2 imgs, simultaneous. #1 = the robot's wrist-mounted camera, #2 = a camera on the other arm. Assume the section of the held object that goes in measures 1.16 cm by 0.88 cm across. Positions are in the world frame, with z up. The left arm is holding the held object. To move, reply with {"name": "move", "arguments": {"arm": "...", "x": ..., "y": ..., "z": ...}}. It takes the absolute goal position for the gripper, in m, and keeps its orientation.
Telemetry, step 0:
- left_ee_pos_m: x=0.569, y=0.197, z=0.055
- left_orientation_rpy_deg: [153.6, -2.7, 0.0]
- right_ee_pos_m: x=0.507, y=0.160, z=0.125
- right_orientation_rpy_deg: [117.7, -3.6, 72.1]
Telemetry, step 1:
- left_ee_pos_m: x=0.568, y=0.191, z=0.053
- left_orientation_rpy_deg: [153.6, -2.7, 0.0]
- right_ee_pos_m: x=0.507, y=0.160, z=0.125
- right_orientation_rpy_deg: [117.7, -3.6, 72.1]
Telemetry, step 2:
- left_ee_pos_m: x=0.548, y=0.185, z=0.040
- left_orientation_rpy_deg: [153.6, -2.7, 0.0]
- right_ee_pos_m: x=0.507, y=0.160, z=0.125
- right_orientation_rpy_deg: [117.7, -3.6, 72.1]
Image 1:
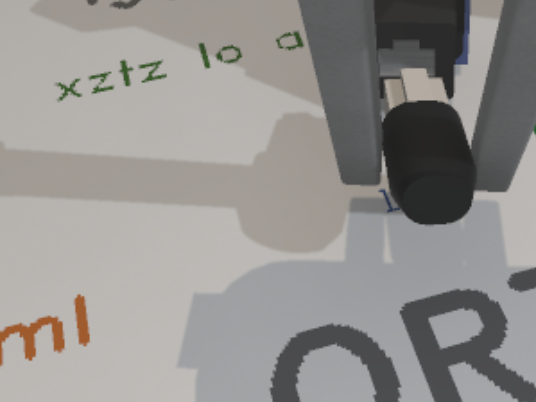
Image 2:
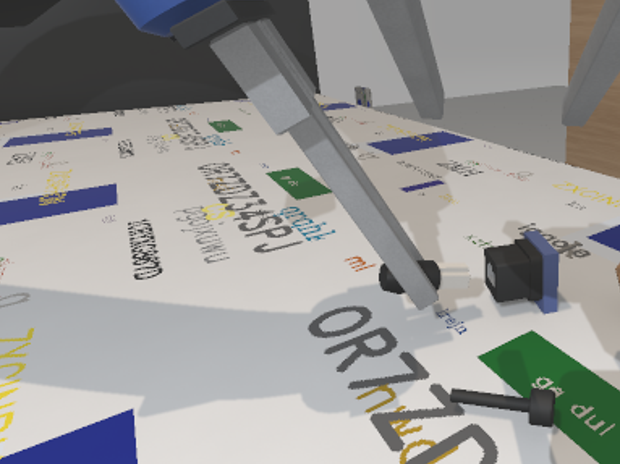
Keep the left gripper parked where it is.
{"name": "move", "arguments": {"arm": "left", "x": 0.548, "y": 0.185, "z": 0.040}}
